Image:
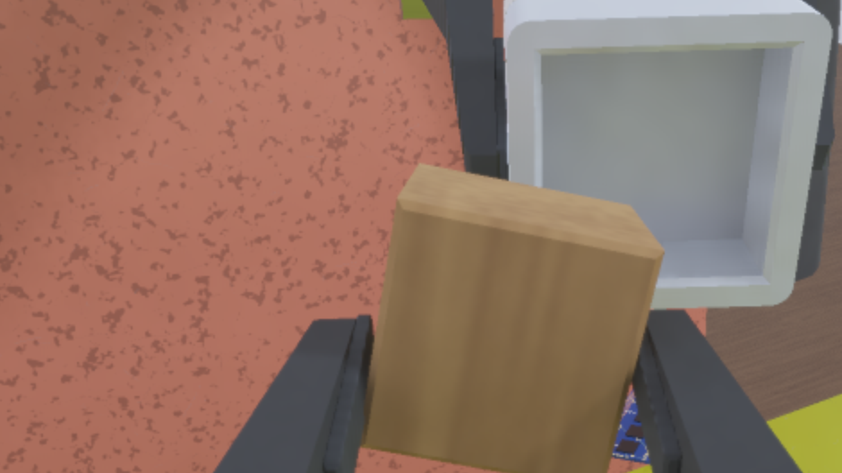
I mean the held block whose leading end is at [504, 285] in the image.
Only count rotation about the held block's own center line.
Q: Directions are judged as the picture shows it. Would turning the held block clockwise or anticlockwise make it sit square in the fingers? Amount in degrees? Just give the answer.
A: 12.7° anticlockwise
